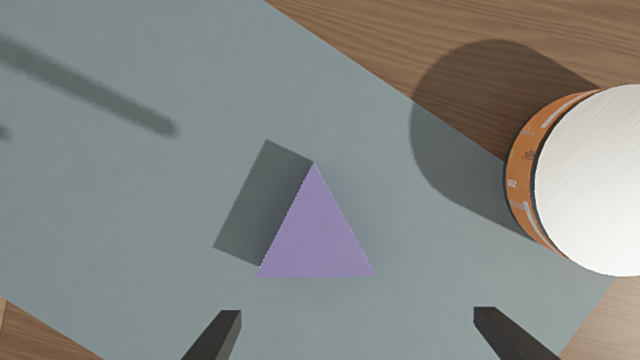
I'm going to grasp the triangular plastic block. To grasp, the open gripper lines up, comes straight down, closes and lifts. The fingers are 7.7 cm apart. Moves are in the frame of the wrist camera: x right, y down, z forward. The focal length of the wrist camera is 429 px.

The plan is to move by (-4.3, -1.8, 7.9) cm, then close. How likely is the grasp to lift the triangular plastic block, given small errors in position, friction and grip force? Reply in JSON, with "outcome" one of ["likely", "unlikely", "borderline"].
{"outcome": "unlikely"}

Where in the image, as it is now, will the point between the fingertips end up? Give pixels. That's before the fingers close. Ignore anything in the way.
(261, 232)

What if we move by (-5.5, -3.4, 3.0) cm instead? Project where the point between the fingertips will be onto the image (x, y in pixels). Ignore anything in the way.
(214, 207)

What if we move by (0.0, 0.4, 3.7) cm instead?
(349, 297)
